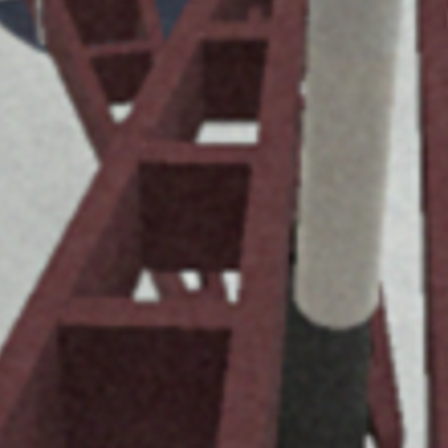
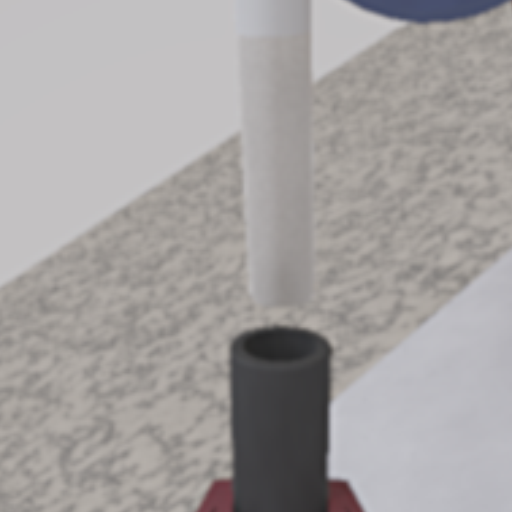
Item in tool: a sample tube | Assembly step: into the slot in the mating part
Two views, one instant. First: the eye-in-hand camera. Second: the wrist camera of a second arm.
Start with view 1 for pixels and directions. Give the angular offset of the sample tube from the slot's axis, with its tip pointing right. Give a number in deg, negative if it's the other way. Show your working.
Tip at (336, 301)
30 mm back along its center line: (350, 91)
If it were straight, that would be at (340, 90)
The difference has a component of 10.1 px right
At about 8.98 px/mm, that's 10.1 / 8.98 = 1.1 mm
Its back end leans asin(1.1 / 30) = 2° that way, so its tip points left
So: -2

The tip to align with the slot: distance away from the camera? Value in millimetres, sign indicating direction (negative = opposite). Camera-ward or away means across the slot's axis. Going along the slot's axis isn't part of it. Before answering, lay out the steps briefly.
View 1: tip at (336, 301), slot at (314, 251)
View 2: tip at (283, 296), slot at (280, 345)
Let g be the gap along the axis, d the offset away from view 1's camera, and s the offset to the right in view 1
s ≈ 2.8 mm
In view 1 it looks -5.9 mm out along the axis: 0.78 g + 0.63 d - 0.01 s = -5.9
In view 2 it looks 7.2 mm out along the axis: 0.91 g - 0.4 d + 0.1 s = 7.2
Solving: g = 2.3 mm, d = -12.1 mm
So: 12.1

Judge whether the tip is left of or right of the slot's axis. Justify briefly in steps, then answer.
Tip at (336, 301), slot at (314, 251)
Gap along the axis ≈ 2.3 mm
Pushed straight in, it lands at (336, 316)
Its miss has a component of 22.5 px right
Scale that way ≈ 8.12 px/mm
Offset = 22.5 / 8.12 = 2.8 mm
So: Right
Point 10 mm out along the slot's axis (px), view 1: (315, 186)
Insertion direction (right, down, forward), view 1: [-0.02, 0.89, 0.45]
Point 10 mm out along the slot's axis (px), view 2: (280, 278)
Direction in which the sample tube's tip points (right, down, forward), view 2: [0.04, 0.85, 0.53]
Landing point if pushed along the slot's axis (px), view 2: (283, 311)

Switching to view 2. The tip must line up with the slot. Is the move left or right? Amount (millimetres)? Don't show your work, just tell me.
Left, 0.4 mm
